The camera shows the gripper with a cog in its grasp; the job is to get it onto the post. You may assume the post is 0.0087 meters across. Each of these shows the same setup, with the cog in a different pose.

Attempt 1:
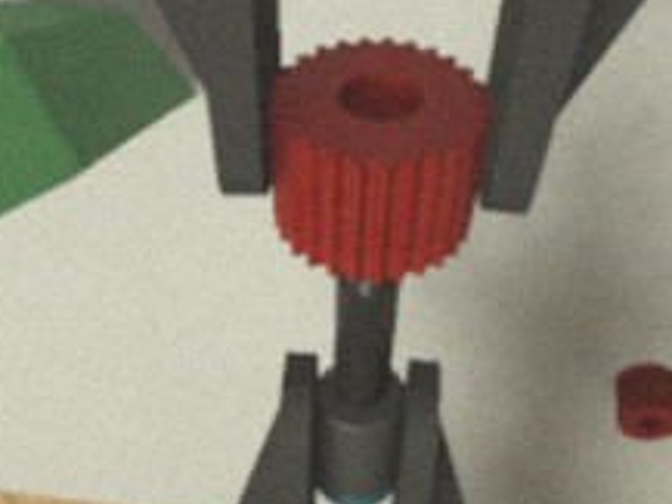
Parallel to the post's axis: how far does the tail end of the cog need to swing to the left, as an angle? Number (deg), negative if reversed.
0
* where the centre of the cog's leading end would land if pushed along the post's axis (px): (369, 263)
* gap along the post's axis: 9.6 mm

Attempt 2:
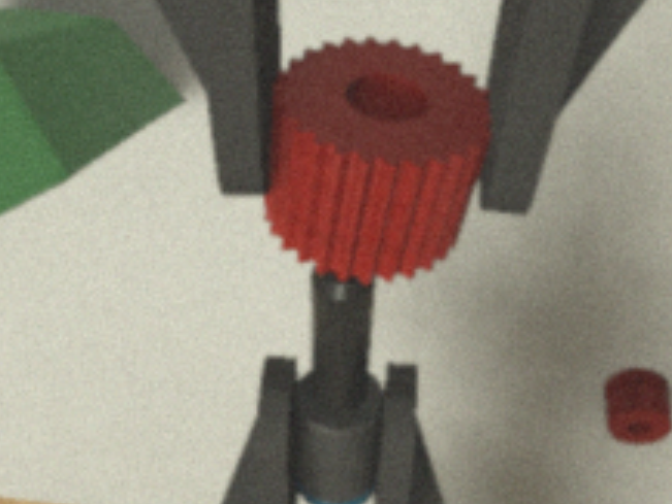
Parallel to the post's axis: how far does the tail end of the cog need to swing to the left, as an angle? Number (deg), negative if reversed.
6
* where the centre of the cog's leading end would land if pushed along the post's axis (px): (359, 269)
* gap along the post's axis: 10.8 mm

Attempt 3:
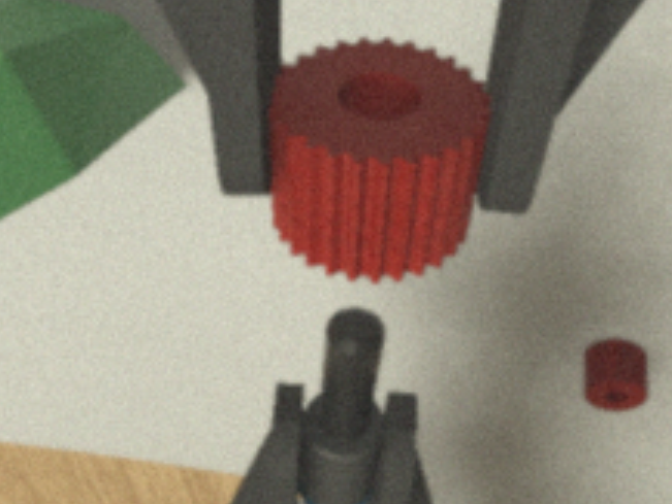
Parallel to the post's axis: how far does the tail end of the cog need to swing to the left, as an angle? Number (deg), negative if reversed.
-3
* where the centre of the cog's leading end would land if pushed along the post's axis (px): (357, 317)
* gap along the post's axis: 23.6 mm

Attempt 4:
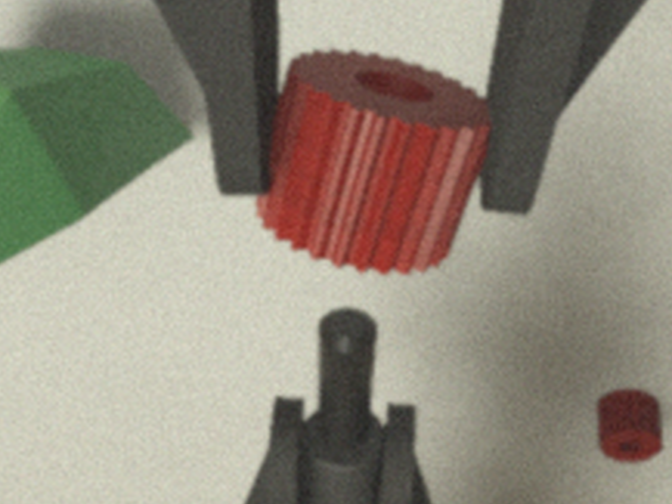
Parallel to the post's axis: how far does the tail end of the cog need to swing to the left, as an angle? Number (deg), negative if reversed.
12
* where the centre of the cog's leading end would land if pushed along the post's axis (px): (348, 344)
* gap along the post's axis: 24.3 mm

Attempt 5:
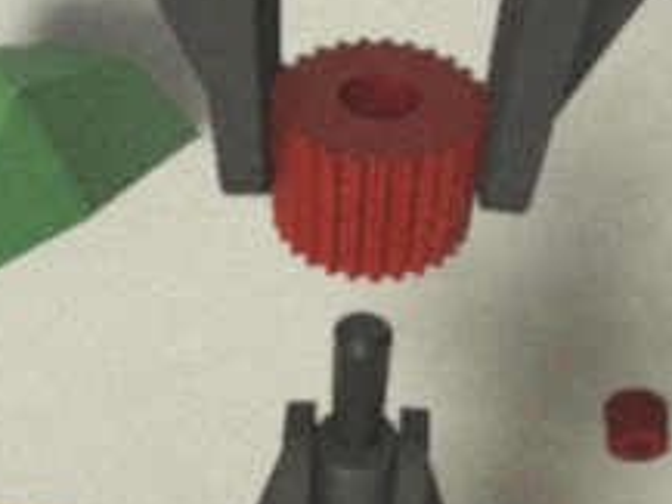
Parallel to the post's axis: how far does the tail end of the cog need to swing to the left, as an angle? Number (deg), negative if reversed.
0
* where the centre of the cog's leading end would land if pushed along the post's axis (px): (363, 326)
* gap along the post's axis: 22.9 mm

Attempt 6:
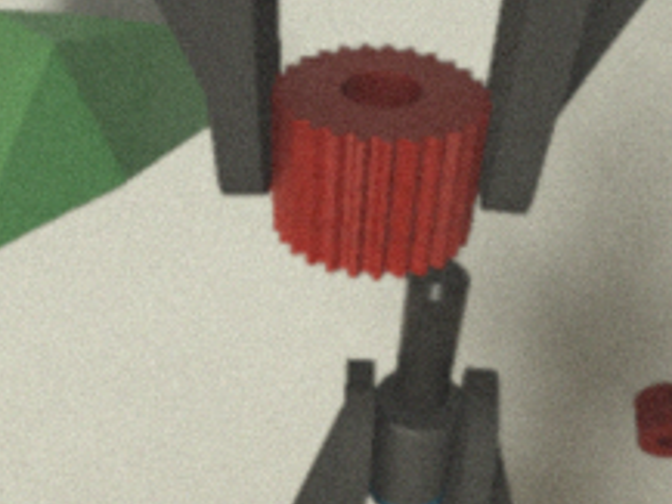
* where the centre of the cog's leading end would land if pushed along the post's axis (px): (367, 281)
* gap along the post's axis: 11.5 mm

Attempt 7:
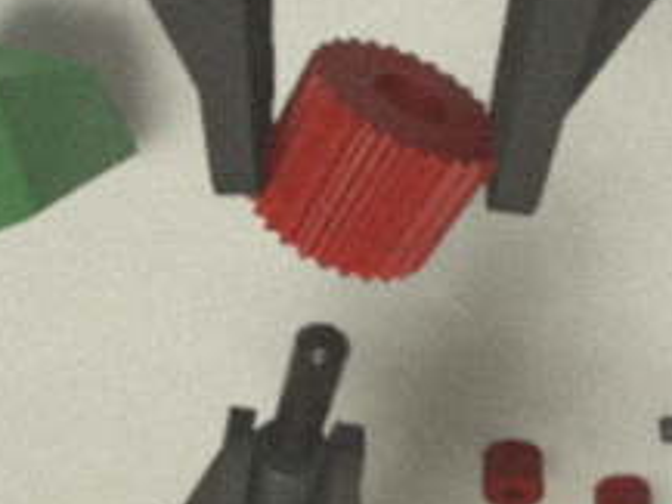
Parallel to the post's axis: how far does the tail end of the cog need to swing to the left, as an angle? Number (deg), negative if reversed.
12
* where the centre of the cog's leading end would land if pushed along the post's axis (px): (295, 367)
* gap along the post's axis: 30.5 mm

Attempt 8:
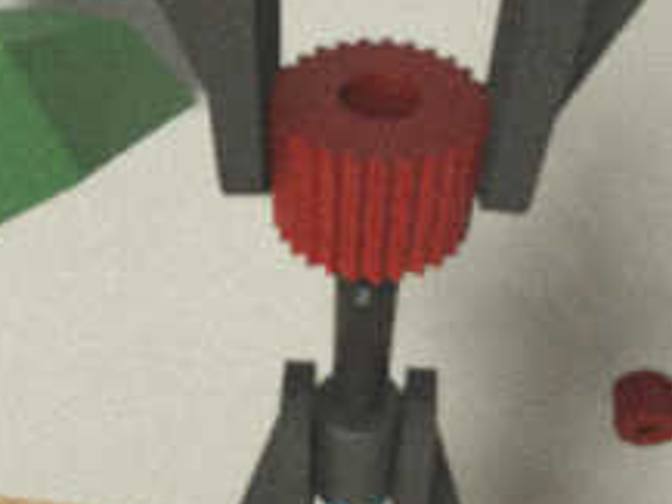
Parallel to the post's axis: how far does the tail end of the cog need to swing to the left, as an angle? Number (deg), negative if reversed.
0
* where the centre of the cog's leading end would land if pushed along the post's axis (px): (367, 274)
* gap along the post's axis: 11.7 mm
